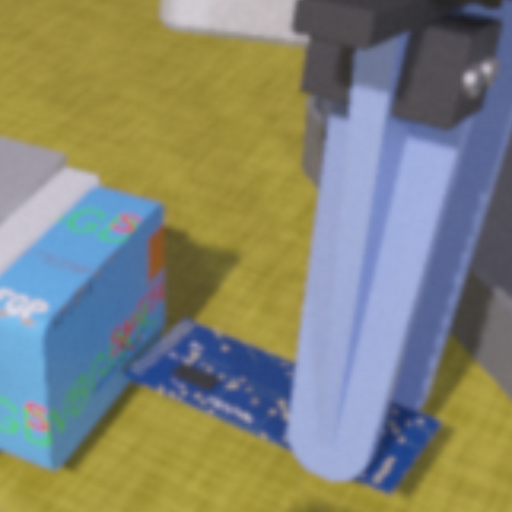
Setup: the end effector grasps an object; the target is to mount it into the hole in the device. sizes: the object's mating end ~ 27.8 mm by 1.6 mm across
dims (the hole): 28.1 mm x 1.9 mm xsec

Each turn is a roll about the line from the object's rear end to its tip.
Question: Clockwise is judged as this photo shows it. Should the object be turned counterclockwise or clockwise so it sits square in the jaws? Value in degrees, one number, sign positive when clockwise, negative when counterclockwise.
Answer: 8
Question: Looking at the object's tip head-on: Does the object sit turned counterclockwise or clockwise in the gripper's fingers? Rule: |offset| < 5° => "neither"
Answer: clockwise
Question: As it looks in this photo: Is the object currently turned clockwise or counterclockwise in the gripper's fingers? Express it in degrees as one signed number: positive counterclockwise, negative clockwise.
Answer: 8
